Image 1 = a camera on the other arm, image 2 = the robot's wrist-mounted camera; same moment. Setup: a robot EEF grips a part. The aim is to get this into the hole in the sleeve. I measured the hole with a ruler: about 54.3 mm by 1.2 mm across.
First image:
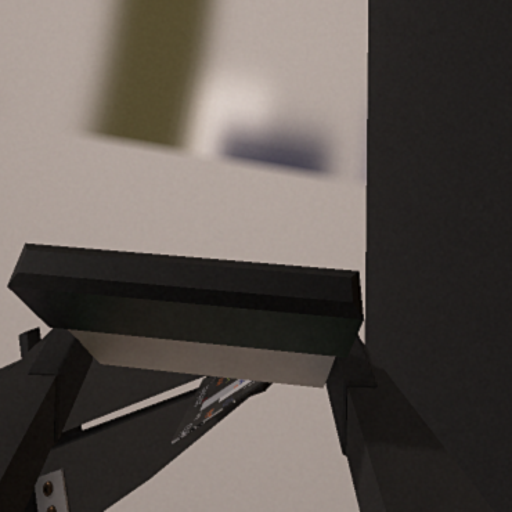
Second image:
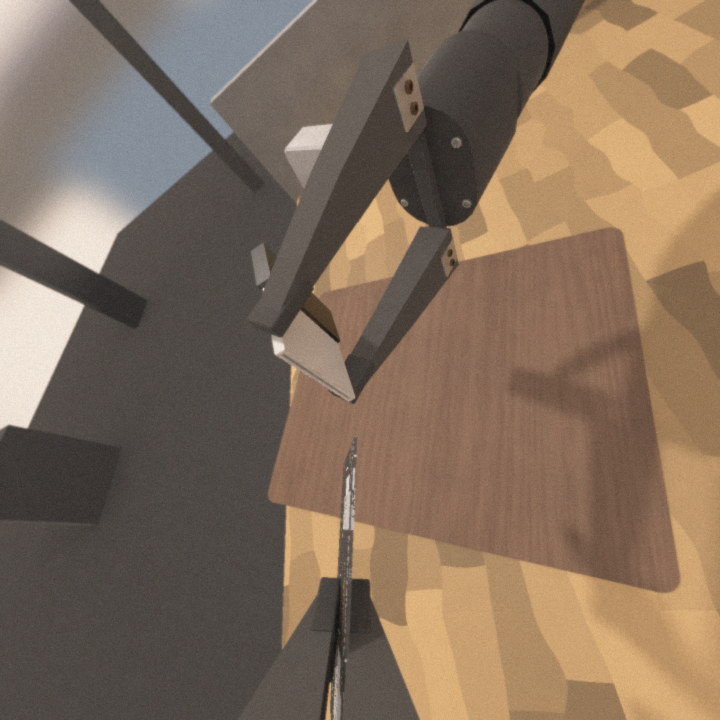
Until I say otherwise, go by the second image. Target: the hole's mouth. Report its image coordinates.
[321, 380]
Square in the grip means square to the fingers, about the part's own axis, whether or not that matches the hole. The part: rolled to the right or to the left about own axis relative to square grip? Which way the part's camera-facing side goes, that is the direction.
Right
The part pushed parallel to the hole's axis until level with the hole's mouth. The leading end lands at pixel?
[331, 389]
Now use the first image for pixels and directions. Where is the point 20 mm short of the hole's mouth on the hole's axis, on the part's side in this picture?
[215, 383]
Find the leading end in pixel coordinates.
[253, 388]
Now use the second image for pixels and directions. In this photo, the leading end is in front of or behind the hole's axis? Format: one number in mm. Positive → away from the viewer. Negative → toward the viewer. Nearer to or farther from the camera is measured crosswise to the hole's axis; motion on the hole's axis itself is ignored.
10
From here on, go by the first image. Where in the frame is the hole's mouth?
[210, 365]
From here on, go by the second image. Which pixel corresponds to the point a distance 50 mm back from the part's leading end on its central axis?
[341, 602]
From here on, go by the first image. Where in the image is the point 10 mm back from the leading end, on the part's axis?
[253, 381]
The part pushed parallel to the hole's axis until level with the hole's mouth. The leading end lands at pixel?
[251, 363]
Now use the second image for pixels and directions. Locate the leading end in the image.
[349, 452]
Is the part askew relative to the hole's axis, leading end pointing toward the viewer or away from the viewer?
Toward
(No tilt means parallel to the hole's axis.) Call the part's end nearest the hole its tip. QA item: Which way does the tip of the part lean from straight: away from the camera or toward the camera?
The tip leans 7° toward the camera.
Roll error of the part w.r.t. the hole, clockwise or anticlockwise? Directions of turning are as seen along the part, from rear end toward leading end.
Clockwise
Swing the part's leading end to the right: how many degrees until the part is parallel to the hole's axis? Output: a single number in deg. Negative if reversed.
-19
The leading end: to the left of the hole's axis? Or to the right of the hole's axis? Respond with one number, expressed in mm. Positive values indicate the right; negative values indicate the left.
3
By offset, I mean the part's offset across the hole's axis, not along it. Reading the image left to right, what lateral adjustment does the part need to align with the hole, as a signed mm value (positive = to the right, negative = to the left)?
-3 mm
